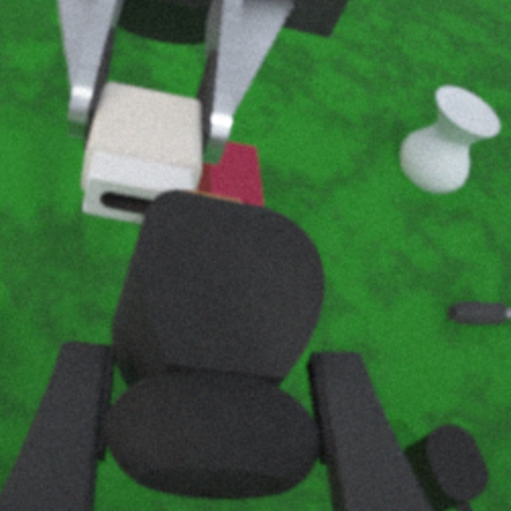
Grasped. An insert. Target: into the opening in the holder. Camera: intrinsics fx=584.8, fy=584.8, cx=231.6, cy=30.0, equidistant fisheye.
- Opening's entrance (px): (136, 205)
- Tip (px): (210, 201)
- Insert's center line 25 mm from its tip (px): (212, 311)
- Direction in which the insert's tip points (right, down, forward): [-0.04, -0.45, 0.89]
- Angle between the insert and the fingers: 0°
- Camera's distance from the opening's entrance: 11.0 cm
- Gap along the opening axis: 0.2 mm
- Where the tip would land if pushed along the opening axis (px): (210, 200)

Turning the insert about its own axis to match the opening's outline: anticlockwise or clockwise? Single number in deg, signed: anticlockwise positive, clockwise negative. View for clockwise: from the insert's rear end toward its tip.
3

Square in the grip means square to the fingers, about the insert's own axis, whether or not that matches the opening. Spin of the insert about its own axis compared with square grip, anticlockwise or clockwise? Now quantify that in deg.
11° clockwise

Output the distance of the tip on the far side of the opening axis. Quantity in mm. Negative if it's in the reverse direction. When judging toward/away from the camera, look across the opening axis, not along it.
-2.4

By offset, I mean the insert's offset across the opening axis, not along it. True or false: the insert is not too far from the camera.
True

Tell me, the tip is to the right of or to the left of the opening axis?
Right

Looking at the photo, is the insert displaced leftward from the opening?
No
